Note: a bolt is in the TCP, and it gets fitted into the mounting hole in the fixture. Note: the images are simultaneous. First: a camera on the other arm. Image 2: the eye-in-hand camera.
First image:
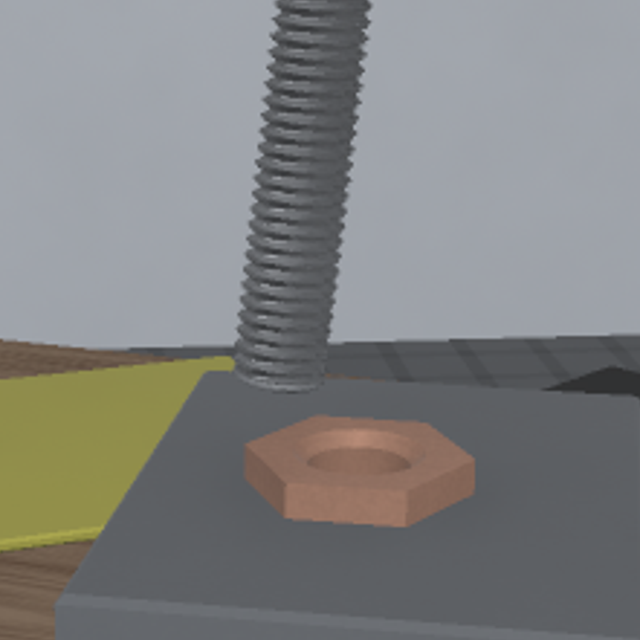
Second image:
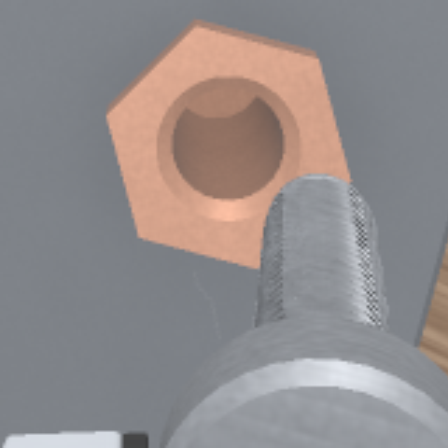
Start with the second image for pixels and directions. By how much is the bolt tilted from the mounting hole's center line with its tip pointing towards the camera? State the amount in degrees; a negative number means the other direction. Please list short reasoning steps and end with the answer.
If it were straight, the bolt would be seen about 19° from end-on
It's seen about 17° from end-on
Its tail end leans 19 - 17 = 2° nearer to the camera, so its tip points further from the camera
So: -2

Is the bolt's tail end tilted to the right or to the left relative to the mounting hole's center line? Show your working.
Tip at (319, 226)
30 mm back along its center line: (320, 334)
If it were straight, that would be at (356, 338)
The difference has a component of 33.6 px to the left
At about 11.55 px/mm, that's 33.6 / 11.55 = 2.9 mm
Its tail end leans asin(2.9 / 30) = 6° that way, so its tip points to the right
So: left

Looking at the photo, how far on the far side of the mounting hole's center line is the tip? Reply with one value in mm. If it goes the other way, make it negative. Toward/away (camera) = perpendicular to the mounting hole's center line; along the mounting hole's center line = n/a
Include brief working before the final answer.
The second image: tip at (319, 226), mounting hole at (228, 148)
The first image: tip at (278, 378), mounting hole at (359, 451)
Let g be the gap along the axis, d the offset away from the second image's camera, and s the offset to the right in the second image
s ≈ 7.6 mm
In the second image it looks 9.6 mm out along the axis: 0.26 g + 0.96 d - 0.08 s = 9.6
In the first image it looks 8.8 mm out along the axis: 0.94 g + 0.32 d - 0.13 s = 8.8
Solving: g = 7.5 mm, d = 8.6 mm
So: +8.6
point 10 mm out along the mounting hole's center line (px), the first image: (361, 374)
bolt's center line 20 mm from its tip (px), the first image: (297, 223)
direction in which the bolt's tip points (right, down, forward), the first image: [-0.11, 0.95, 0.29]
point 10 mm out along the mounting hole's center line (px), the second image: (232, 173)
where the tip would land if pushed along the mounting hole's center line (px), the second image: (312, 205)
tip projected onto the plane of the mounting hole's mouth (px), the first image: (277, 435)

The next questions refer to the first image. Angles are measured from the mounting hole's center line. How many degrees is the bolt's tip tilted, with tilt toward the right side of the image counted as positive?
-6°

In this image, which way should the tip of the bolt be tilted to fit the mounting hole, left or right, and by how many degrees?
Right, 6 degrees
